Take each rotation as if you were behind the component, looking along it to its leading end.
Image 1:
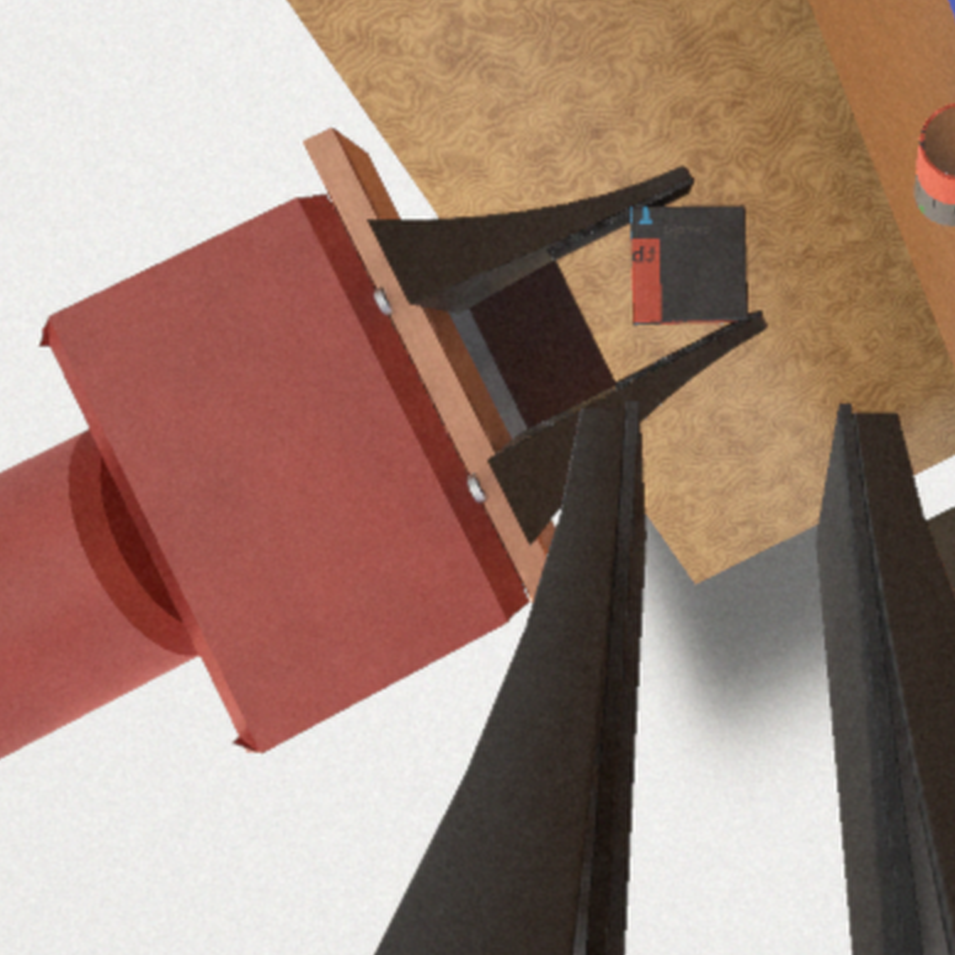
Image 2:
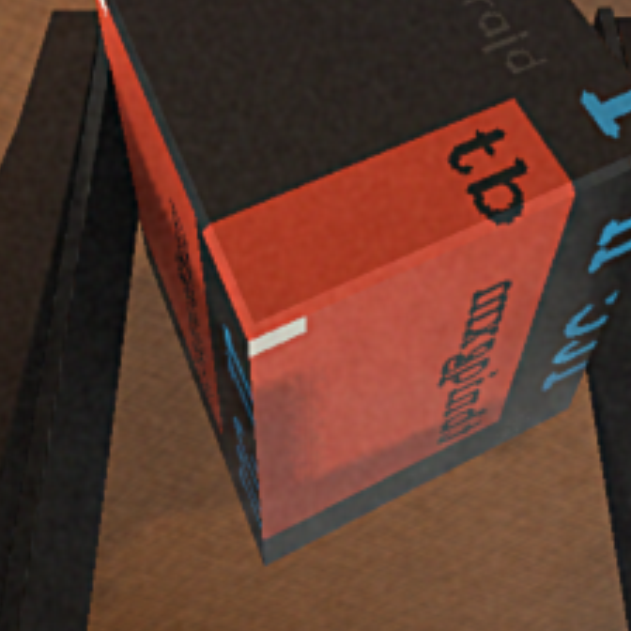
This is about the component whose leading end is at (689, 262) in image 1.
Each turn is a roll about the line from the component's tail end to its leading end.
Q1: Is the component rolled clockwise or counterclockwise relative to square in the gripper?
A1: counterclockwise
